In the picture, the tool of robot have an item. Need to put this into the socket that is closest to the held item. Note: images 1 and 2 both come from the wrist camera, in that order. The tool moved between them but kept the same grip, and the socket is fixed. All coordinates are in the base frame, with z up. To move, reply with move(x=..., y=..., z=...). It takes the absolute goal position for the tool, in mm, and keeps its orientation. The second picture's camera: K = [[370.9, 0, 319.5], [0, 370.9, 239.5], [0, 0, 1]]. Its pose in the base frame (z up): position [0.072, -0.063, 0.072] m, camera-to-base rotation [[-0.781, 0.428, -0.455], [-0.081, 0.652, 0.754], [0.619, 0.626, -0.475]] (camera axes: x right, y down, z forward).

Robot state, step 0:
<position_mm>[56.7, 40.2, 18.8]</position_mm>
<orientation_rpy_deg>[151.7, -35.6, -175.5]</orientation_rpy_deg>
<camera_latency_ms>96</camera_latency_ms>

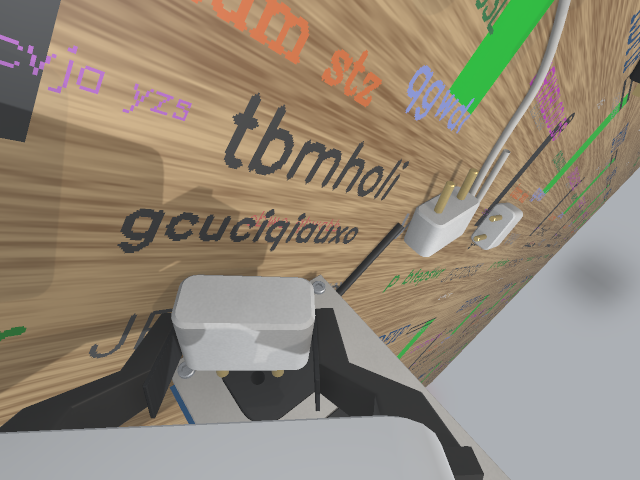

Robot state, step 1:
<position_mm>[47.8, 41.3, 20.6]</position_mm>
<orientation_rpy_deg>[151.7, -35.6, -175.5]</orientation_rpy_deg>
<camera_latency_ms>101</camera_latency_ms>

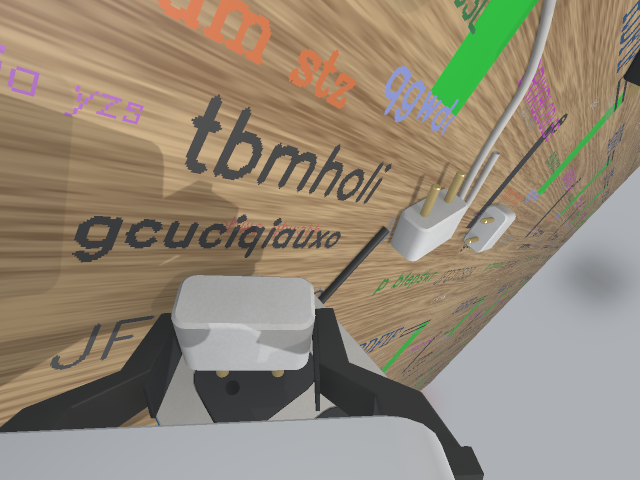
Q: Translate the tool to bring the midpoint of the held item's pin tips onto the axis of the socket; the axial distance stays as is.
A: move(x=45.9, y=41.3, z=21.4)
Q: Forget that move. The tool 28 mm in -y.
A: move(x=47.8, y=13.3, z=20.6)
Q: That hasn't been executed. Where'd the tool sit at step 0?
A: [56.7, 40.2, 18.8]
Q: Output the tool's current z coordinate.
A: 20.6
